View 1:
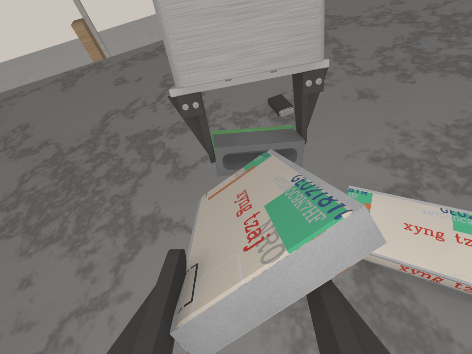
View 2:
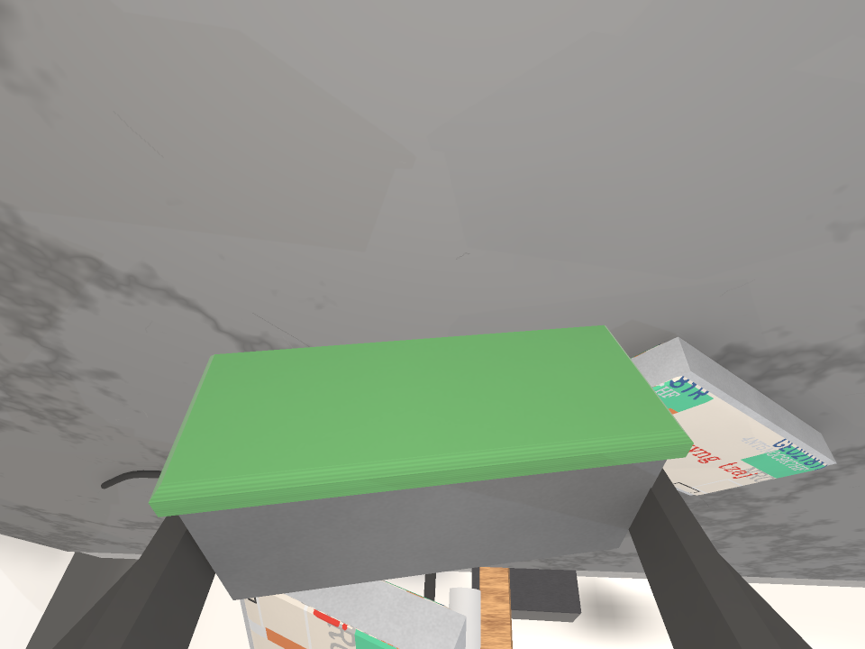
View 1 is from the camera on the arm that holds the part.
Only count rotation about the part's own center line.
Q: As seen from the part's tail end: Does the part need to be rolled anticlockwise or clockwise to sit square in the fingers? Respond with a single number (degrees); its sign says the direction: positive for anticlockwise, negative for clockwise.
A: -33
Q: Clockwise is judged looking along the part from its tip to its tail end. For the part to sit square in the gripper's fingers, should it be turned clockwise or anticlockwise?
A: anticlockwise
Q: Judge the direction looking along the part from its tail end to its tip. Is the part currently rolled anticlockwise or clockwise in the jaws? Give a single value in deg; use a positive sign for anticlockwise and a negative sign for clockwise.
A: 33
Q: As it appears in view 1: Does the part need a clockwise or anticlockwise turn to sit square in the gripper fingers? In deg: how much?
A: 33° clockwise
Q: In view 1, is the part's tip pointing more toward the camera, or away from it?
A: away
